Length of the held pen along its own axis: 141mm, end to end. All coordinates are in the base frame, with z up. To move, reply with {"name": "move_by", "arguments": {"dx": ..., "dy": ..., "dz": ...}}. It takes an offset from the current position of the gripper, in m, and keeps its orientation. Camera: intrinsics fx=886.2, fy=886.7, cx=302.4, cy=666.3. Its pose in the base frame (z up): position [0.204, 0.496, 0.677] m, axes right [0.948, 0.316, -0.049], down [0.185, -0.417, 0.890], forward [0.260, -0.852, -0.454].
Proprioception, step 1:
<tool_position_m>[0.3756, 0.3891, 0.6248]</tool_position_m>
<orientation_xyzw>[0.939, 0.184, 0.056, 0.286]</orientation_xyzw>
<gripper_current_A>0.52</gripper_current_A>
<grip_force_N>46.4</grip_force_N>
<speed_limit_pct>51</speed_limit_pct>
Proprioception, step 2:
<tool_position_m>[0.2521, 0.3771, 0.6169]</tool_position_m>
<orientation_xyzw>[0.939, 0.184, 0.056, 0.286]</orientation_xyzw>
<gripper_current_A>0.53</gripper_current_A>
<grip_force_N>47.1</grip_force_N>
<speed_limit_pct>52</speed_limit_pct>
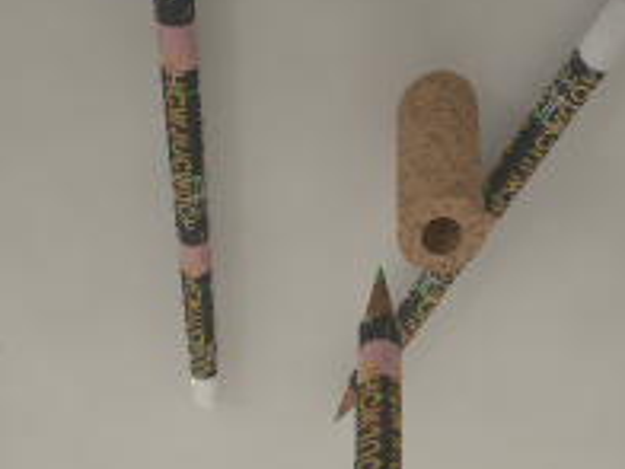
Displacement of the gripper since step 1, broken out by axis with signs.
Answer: [-0.1235, -0.0120, -0.0079]
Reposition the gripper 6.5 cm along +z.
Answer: {"name": "move_by", "arguments": {"dx": 0.0000, "dy": 0.0000, "dz": 0.0650}}
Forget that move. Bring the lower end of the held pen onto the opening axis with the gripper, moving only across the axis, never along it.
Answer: {"name": "move_by", "arguments": {"dx": 0.0119, "dy": 0.0051, "dz": 0.0000}}
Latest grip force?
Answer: 47.1 N
